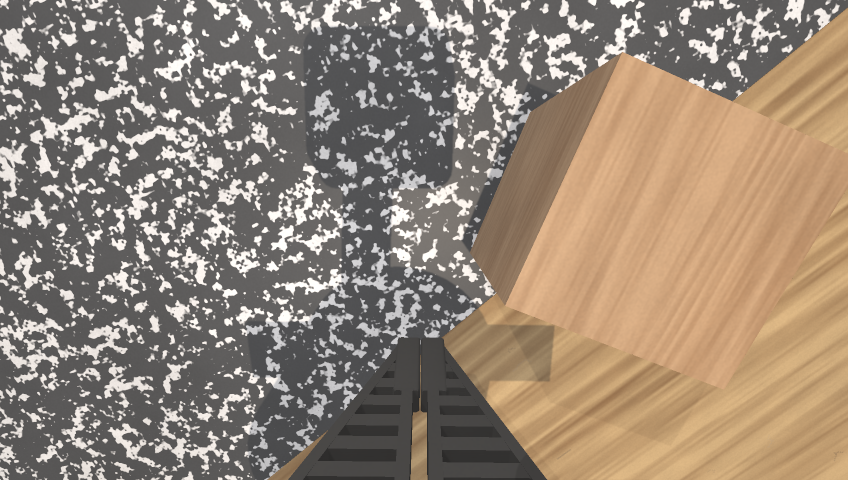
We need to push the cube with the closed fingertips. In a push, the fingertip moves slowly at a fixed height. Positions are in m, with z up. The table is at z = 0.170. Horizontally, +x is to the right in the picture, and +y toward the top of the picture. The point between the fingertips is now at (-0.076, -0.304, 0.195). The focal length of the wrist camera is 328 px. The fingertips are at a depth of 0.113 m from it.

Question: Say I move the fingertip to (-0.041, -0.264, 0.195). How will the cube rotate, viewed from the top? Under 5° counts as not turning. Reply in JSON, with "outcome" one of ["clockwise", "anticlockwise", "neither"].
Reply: {"outcome": "clockwise"}

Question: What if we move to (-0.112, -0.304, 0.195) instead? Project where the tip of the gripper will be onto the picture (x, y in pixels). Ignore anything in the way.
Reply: (314, 348)

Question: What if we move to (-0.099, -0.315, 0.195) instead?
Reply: (352, 378)

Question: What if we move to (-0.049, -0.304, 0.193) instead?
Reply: (497, 345)

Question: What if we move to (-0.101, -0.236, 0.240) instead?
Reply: (267, 112)
